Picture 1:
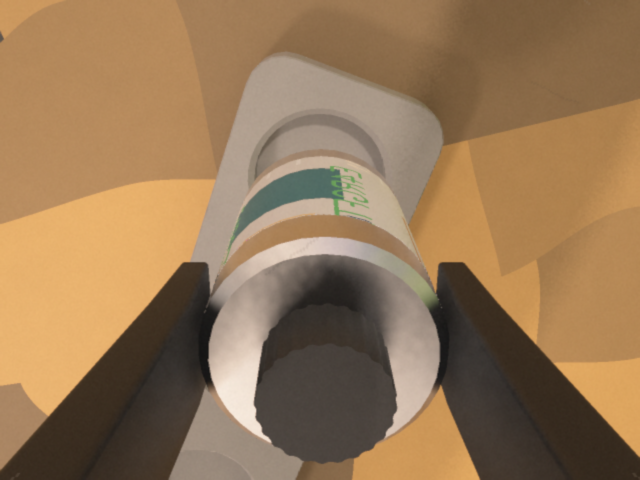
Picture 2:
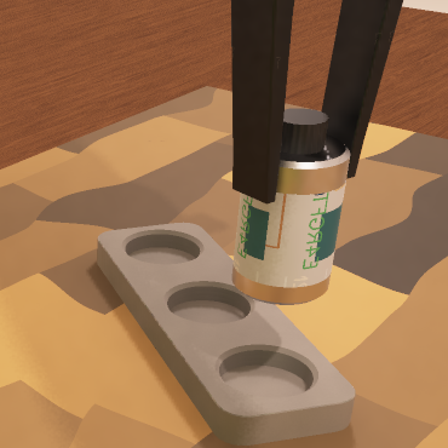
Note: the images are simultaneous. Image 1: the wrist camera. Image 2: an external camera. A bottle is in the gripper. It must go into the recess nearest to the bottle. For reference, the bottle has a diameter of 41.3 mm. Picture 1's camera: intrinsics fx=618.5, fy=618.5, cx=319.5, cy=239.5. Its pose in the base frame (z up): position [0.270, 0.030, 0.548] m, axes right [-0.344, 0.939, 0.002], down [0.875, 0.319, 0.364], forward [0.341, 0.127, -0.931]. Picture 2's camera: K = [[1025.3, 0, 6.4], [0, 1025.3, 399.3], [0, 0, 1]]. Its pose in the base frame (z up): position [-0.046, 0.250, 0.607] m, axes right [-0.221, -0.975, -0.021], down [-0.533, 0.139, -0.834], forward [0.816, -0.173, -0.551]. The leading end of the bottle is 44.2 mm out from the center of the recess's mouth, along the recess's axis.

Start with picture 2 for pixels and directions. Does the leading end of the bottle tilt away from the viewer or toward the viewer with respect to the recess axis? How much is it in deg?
0°
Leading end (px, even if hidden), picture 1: [320, 226]
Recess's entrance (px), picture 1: [320, 181]
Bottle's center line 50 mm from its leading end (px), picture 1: [323, 321]
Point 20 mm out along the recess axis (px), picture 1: [320, 200]
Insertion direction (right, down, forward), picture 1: [0.00, -0.36, 0.93]
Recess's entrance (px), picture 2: [266, 369]
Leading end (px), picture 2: [279, 284]
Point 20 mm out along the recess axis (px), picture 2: [271, 332]
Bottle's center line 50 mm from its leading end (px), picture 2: [293, 176]
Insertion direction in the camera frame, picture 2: [0.02, 0.83, 0.55]
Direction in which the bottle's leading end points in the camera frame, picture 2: [0.03, 0.83, 0.55]
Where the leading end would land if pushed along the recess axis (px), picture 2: [267, 370]
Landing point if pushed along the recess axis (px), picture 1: [320, 179]
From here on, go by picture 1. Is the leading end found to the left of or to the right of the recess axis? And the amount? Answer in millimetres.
0.0 mm
